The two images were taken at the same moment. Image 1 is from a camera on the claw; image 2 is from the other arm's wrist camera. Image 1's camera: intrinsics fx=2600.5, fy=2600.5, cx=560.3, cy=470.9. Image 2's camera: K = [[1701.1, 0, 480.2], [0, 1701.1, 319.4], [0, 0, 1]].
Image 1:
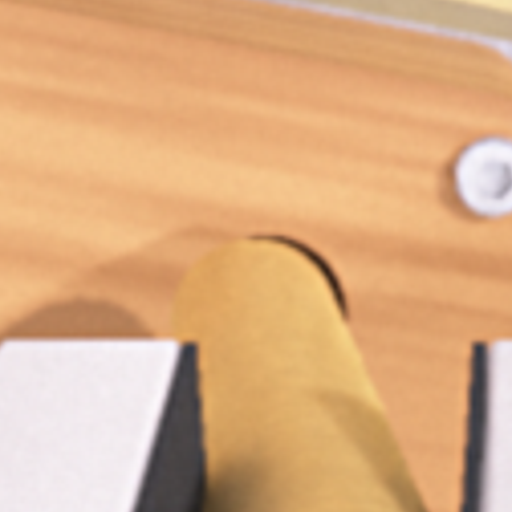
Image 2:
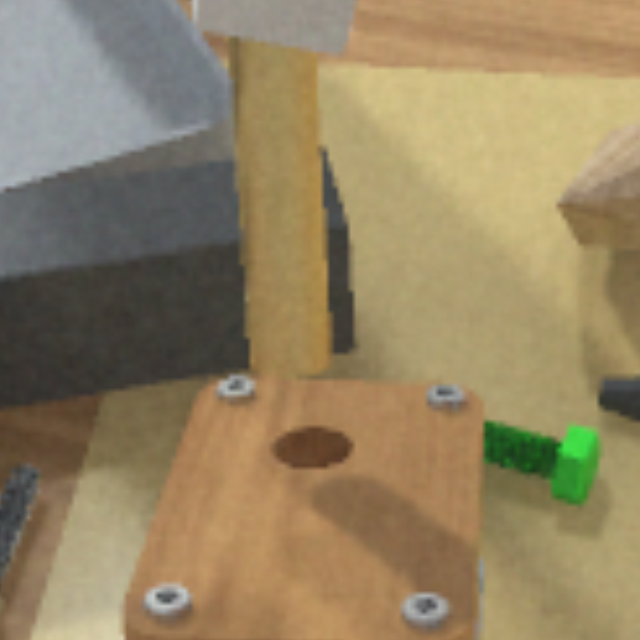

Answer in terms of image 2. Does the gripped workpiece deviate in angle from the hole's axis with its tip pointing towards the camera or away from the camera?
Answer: Towards

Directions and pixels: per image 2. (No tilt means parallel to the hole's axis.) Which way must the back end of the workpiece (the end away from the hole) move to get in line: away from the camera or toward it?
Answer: Toward it

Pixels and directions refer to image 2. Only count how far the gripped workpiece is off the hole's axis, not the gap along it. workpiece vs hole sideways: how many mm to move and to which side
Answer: 2.5 mm, right

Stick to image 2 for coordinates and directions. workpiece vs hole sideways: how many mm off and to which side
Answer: 2.5 mm, left

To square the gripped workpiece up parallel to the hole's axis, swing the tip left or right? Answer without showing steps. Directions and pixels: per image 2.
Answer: Left

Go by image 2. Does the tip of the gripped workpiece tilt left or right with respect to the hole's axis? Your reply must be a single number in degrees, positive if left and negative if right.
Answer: -2

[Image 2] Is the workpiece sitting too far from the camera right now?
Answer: No

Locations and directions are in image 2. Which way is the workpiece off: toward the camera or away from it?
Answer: Toward the camera, 0.7 mm.
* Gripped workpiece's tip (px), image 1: (253, 320)
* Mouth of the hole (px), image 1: (268, 312)
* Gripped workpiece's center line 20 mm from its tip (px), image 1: (273, 389)
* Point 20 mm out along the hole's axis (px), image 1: (261, 382)
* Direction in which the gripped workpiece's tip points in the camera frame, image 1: [-0.17, -0.26, 0.95]
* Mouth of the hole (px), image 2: (312, 447)
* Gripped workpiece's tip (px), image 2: (291, 362)
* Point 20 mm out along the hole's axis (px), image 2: (309, 315)
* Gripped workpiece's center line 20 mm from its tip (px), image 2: (282, 218)
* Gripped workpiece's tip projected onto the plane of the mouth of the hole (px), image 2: (293, 451)
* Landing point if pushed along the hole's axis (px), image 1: (259, 276)
